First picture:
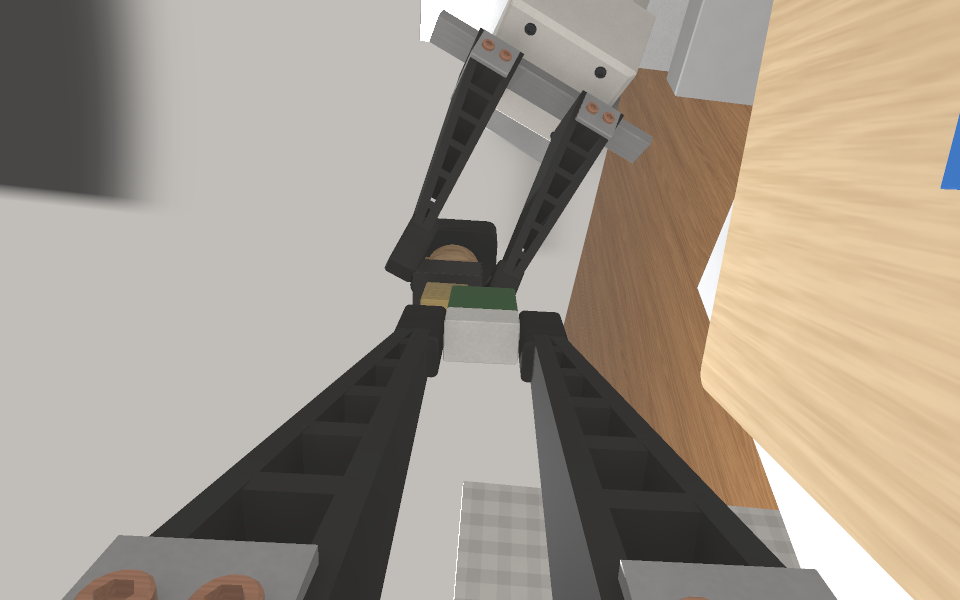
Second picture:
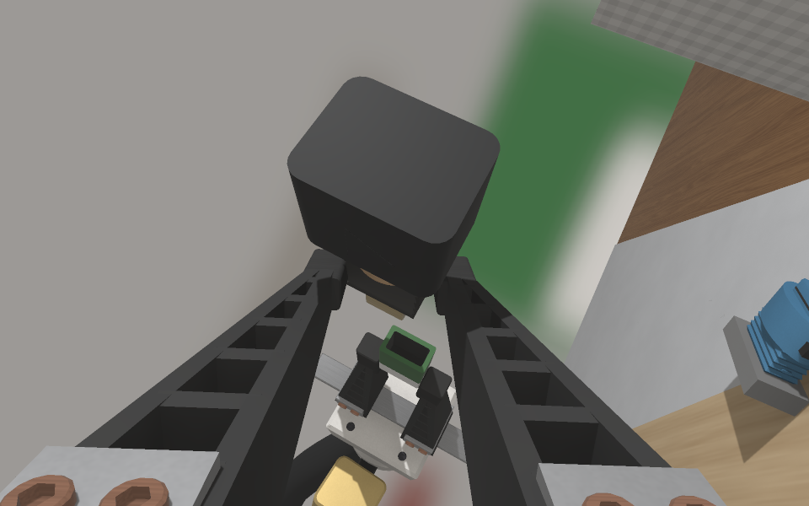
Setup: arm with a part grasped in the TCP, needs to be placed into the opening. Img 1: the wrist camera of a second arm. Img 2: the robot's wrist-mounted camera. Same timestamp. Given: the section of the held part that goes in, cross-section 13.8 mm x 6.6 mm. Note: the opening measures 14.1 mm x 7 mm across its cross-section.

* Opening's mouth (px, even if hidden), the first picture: (482, 304)
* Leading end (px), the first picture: (443, 310)
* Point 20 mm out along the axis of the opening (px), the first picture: (483, 285)
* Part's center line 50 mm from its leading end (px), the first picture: (452, 269)
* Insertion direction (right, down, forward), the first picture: [0.00, 0.30, -0.96]
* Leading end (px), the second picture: (388, 303)
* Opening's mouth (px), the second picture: (407, 348)
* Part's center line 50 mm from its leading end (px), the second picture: (391, 235)
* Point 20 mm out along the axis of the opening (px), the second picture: (411, 332)
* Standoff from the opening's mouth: 14.0 mm
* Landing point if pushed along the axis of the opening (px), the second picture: (387, 316)
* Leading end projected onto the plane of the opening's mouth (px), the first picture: (439, 325)
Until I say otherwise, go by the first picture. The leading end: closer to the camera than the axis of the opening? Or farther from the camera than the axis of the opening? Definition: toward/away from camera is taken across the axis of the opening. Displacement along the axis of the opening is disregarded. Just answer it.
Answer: Farther
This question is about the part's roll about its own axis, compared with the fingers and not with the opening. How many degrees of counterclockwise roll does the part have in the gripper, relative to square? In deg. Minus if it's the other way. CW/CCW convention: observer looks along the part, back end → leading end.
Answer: -26
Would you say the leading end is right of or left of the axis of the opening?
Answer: Left
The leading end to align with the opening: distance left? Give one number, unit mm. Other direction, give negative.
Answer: -11.0
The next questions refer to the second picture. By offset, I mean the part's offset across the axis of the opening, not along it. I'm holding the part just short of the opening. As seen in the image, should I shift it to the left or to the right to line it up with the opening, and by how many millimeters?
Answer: To the right, 8.3 mm
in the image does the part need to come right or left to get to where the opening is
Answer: right
